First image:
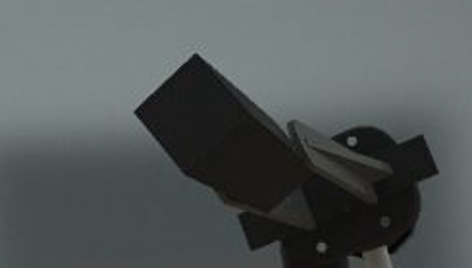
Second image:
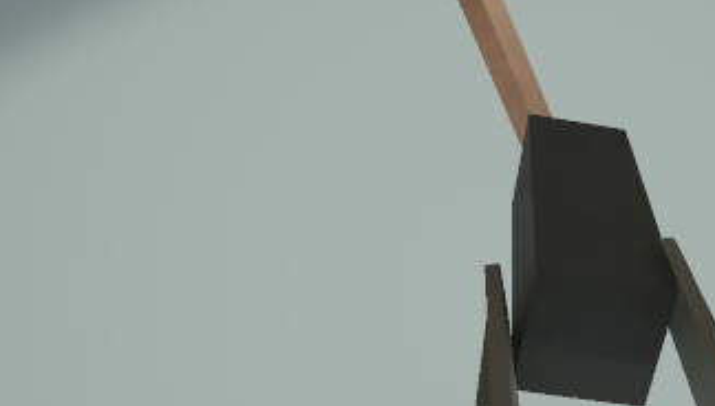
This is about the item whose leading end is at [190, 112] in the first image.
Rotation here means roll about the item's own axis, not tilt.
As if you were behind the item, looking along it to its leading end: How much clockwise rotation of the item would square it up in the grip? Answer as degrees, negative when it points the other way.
-18
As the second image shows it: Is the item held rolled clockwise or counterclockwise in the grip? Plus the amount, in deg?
clockwise, 18°
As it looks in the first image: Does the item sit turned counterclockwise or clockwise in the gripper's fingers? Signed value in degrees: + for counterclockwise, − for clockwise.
18
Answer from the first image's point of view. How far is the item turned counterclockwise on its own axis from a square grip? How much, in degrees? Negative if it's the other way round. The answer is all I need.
18
